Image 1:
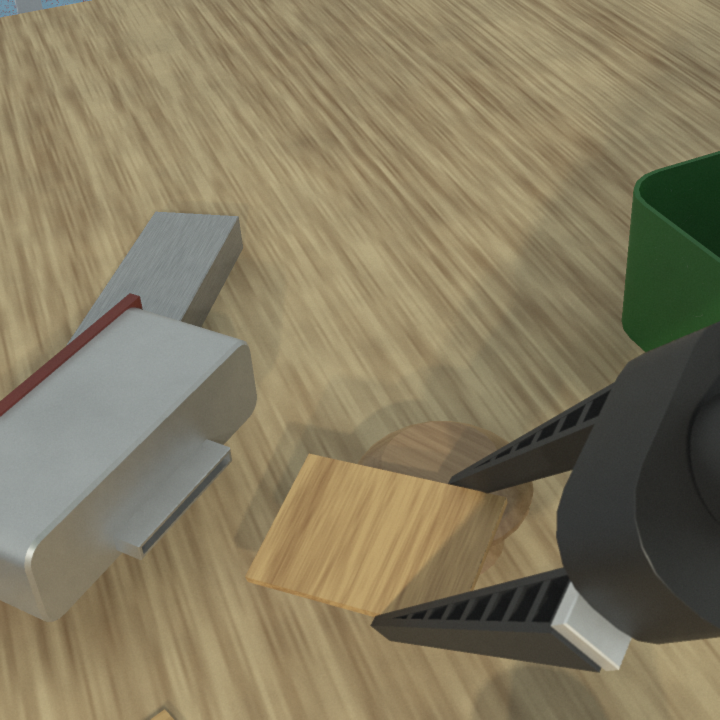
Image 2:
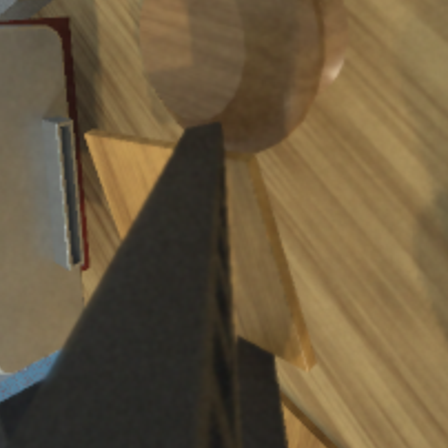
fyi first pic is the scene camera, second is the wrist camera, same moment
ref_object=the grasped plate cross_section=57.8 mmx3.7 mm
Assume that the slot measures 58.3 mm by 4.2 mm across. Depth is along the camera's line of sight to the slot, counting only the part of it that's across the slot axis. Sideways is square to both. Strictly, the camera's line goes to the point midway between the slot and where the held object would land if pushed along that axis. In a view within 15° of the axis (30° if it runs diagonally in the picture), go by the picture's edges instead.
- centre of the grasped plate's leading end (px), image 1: (279, 515)
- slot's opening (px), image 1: (187, 501)
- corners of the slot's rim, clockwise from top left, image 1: (228, 453), (230, 460), (143, 554), (141, 547)
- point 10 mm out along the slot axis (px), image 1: (208, 509)
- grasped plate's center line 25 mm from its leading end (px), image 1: (337, 529)
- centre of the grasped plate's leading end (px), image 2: (114, 206)
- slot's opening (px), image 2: (71, 195)
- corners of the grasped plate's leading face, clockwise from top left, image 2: (83, 133), (92, 129), (144, 274), (135, 280)
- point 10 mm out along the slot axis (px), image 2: (83, 201)
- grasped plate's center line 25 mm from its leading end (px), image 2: (153, 220)
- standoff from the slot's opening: 39.6 mm
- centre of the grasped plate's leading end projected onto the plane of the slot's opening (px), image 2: (60, 183)
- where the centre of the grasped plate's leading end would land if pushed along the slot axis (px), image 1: (195, 484)
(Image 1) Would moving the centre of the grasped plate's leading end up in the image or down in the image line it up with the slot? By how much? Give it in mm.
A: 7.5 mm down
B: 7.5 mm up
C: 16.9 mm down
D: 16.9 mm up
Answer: A
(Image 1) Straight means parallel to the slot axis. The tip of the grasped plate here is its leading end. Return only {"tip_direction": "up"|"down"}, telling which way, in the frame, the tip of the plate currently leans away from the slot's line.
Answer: {"tip_direction": "down"}
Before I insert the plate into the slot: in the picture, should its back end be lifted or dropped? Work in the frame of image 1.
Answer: Dropped
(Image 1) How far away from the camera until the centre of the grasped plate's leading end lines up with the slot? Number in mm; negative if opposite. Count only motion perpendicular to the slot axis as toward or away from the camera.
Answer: -0.4
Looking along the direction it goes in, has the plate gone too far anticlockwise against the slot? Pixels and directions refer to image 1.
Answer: Yes
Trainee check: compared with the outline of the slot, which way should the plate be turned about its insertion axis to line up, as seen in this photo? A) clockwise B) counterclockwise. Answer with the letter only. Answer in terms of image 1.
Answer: A
